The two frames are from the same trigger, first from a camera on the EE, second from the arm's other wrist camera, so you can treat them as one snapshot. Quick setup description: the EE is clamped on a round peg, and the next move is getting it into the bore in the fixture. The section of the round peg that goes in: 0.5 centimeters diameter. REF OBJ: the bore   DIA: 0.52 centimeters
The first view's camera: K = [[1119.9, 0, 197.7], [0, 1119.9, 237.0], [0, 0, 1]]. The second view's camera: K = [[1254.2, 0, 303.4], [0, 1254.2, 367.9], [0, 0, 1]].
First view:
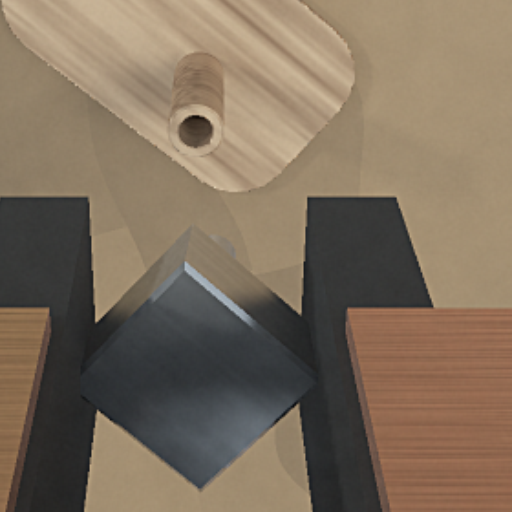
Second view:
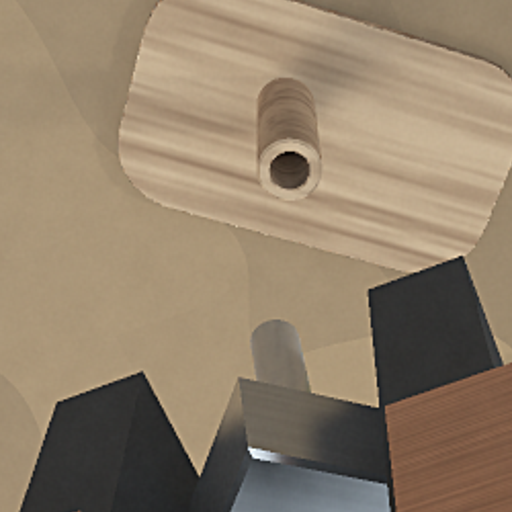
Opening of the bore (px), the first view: (195, 132)
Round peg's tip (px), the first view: (214, 253)
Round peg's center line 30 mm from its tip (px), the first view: (193, 375)
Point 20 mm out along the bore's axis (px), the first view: (192, 187)
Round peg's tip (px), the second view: (274, 338)
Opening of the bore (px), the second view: (289, 171)
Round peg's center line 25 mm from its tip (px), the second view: (304, 496)
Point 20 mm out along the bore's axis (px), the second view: (293, 235)
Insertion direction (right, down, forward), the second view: [-0.03, -0.51, 0.86]
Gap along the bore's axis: 40.7 mm
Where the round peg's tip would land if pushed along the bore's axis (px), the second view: (270, 185)
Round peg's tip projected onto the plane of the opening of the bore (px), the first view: (216, 126)
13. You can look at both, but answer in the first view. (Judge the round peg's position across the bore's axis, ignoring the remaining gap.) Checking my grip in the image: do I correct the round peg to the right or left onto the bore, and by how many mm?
Left, 3.1 mm
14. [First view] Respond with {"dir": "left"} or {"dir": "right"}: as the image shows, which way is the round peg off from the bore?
{"dir": "right"}
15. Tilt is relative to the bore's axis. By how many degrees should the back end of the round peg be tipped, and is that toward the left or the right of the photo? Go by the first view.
3°, toward the right.
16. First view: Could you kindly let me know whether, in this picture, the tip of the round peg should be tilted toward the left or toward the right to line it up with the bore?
The tip should be tilted toward the left.
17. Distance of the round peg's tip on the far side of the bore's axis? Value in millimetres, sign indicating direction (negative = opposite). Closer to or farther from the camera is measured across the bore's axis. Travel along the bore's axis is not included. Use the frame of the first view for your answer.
-1.0
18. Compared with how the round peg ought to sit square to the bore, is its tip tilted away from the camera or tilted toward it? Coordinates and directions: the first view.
Away from the camera
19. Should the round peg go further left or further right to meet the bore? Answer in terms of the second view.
right
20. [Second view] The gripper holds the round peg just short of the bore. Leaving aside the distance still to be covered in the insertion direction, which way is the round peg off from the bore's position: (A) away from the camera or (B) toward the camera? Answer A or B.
A
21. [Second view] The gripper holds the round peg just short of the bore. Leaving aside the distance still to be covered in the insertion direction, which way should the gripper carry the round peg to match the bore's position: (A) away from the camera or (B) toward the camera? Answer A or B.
B
